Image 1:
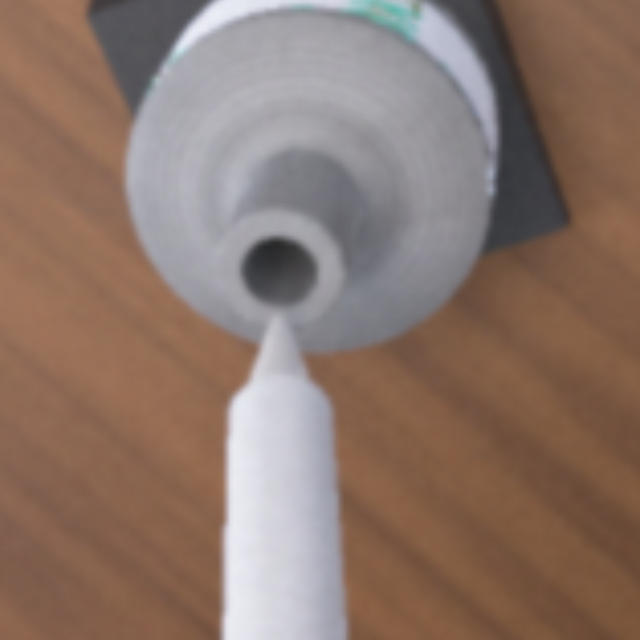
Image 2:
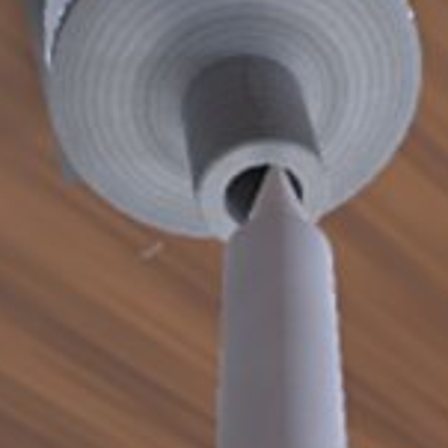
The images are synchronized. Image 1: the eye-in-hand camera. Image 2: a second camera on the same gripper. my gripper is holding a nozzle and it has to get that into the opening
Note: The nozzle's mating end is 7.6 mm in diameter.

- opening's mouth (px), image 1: (279, 272)
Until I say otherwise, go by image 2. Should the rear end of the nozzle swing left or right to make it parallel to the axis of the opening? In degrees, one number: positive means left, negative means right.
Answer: -6
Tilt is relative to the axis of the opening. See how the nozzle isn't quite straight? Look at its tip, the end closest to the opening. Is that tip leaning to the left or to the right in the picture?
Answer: Right
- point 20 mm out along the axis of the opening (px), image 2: (291, 320)
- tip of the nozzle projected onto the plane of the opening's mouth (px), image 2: (273, 159)
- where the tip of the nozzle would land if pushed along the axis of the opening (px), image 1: (281, 312)
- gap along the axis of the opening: 2 mm
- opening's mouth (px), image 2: (263, 197)
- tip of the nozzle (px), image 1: (279, 321)
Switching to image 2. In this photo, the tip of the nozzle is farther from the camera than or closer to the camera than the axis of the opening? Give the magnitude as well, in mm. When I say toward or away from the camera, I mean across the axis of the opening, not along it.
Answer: closer, 4 mm
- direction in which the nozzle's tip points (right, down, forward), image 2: [-0.01, -0.45, 0.89]
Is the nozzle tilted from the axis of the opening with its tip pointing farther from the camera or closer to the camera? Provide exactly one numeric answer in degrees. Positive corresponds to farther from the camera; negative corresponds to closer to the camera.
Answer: 8
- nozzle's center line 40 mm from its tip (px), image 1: (284, 574)
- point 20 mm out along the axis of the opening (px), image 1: (248, 365)
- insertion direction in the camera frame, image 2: [-0.14, -0.55, 0.83]
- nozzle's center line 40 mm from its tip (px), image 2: (280, 407)
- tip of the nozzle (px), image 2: (276, 171)
